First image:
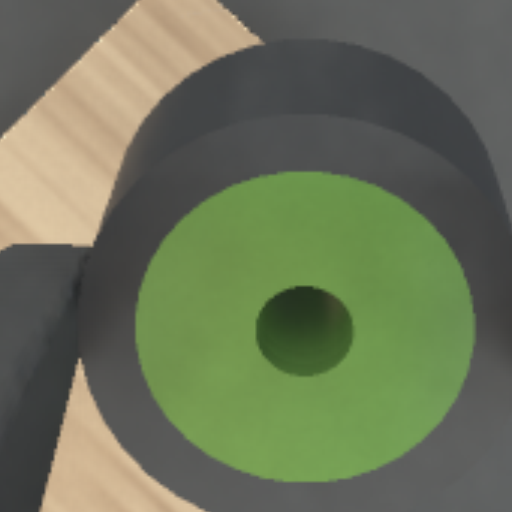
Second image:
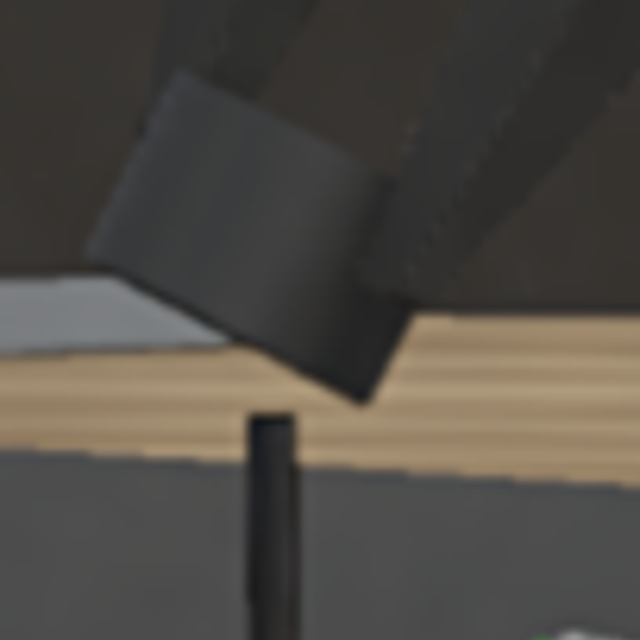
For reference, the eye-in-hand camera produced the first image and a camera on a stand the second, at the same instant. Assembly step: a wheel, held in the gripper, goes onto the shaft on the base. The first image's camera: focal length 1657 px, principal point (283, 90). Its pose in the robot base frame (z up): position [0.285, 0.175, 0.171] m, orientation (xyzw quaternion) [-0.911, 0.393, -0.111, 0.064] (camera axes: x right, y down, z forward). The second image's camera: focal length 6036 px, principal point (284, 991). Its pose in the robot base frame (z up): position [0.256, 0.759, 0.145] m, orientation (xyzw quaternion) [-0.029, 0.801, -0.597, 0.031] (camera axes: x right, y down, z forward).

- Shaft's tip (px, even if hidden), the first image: (248, 267)
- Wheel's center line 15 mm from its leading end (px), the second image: (293, 199)
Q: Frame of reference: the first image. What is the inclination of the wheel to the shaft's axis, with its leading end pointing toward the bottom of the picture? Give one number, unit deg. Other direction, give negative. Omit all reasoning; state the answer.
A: -28
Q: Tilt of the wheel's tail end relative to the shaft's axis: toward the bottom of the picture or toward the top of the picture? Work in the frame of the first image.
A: Down
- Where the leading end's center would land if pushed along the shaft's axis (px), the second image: (225, 414)
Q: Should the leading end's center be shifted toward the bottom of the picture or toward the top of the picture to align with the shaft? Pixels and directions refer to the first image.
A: Down
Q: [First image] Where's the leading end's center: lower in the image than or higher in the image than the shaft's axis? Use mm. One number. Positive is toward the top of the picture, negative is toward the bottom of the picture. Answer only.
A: 2.8
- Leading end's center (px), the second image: (224, 336)
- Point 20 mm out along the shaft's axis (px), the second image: (268, 214)
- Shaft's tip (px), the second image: (271, 416)
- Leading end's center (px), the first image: (306, 224)
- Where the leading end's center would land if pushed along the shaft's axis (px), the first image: (291, 235)
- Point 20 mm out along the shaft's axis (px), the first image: (283, 240)
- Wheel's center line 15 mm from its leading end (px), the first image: (305, 298)
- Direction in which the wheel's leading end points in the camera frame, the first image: [0.02, -0.28, 0.96]
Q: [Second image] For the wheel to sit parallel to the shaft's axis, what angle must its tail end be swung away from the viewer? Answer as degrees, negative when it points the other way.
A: -11
